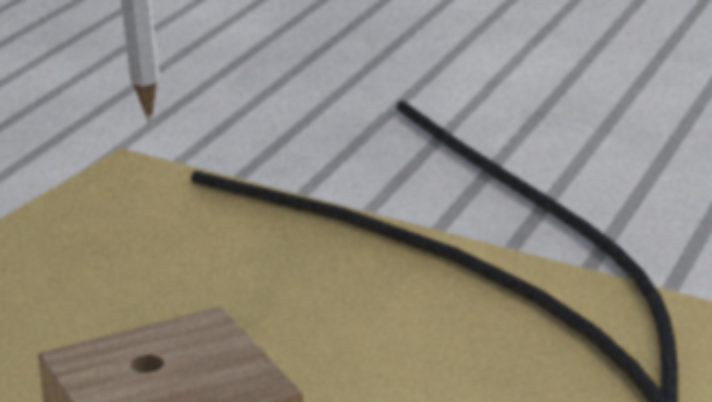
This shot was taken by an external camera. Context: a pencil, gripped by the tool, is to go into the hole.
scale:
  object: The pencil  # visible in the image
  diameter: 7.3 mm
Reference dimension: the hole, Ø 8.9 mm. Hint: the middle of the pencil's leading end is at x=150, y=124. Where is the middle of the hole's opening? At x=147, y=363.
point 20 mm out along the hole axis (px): x=142, y=297
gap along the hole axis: 68 mm
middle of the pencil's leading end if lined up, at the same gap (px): x=130, y=124
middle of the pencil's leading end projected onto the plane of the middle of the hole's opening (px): x=165, y=364

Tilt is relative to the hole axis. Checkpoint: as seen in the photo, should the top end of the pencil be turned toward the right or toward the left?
right

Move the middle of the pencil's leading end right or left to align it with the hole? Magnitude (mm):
left, 5 mm
